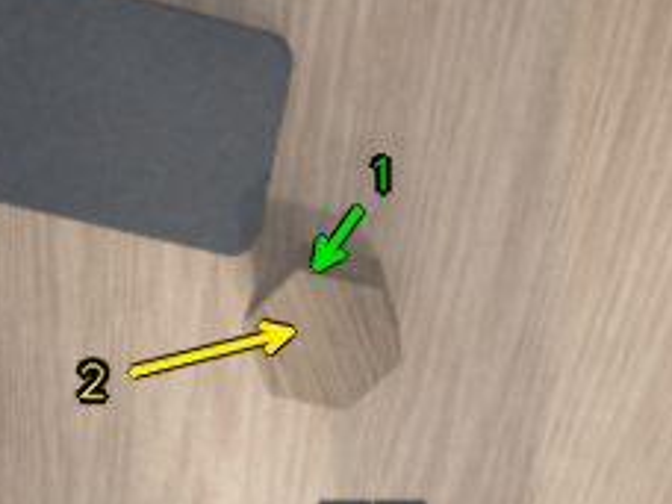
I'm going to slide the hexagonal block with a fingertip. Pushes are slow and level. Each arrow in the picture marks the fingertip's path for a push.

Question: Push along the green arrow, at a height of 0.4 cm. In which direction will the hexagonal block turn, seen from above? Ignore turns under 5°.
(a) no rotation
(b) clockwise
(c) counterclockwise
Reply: c

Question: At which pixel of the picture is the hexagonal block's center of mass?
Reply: [324, 325]

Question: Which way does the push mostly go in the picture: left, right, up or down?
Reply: down

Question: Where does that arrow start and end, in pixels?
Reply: From [358, 210] to [318, 265]
